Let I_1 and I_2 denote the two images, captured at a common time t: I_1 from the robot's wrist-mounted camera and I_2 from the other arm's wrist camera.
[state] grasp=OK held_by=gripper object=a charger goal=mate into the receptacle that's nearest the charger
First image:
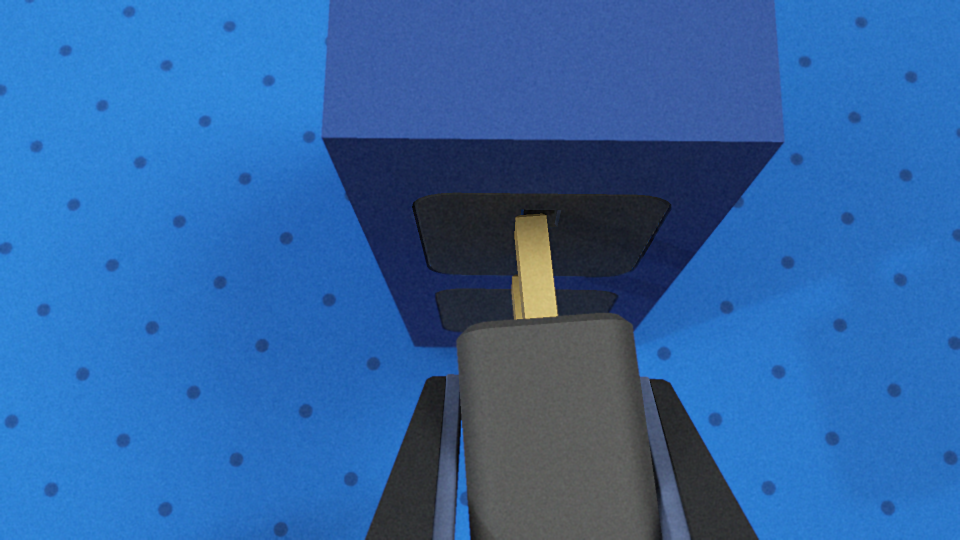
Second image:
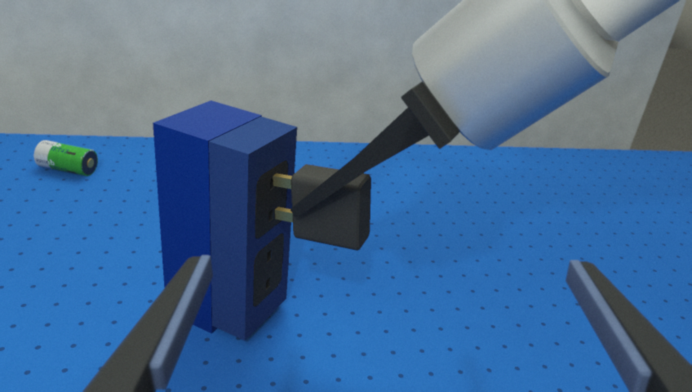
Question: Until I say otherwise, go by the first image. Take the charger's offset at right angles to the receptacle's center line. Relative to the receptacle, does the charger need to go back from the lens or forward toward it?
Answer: Back from the lens, 4.0 mm.
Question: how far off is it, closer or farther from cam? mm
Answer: closer, 4.0 mm
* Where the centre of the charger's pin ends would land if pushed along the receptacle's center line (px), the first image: [526, 233]
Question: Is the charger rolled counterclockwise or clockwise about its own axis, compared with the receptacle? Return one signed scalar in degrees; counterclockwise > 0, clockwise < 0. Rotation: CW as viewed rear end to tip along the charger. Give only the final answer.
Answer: 0.0
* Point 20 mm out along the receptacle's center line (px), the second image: [300, 209]
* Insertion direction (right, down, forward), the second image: [-0.89, -0.29, 0.34]
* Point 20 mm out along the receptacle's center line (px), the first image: [535, 375]
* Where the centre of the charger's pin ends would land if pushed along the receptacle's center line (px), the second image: [270, 194]
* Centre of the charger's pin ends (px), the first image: [526, 253]
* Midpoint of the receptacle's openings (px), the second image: [272, 199]
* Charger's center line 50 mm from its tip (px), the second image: [354, 210]
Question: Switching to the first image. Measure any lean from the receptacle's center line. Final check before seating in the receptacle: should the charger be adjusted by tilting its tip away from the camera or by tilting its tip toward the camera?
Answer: It should be adjusted by tilting its tip 5.9° toward the camera.
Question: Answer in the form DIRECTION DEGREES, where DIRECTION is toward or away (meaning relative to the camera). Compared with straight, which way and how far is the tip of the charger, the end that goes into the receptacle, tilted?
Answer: away 5.9
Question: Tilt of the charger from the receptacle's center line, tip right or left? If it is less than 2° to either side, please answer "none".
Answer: Left
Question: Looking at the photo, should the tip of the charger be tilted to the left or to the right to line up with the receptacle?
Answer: To the right.
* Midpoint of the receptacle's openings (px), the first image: [535, 241]
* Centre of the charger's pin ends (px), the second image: [275, 196]
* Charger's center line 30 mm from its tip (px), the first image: [547, 463]
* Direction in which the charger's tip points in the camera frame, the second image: [-0.93, -0.16, 0.32]
